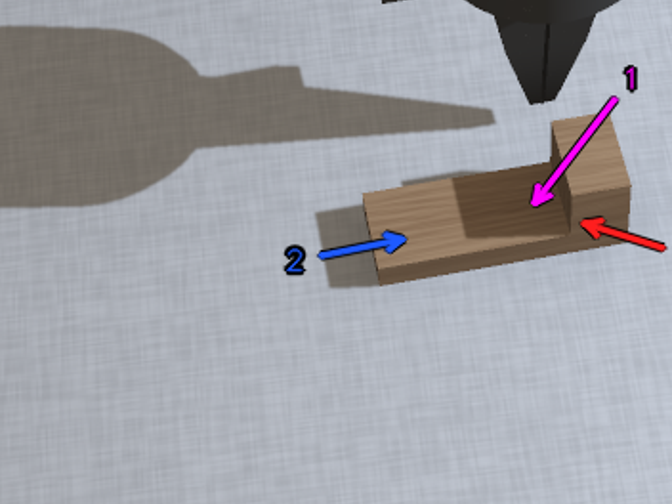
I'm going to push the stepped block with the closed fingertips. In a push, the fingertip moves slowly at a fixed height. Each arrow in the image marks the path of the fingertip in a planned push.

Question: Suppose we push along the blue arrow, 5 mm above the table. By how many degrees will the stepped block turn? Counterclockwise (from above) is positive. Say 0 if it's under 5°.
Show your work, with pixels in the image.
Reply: The push goes from (321, 255) to (402, 239).
In the image, it goes mostly right.
The center of mass is at (526, 203). Projected to the push's height, it's at (526, 213).
The push's line passes through the center of mass.
Pushing right, through the center of mass, slides it with almost no turn.
Answer: 0
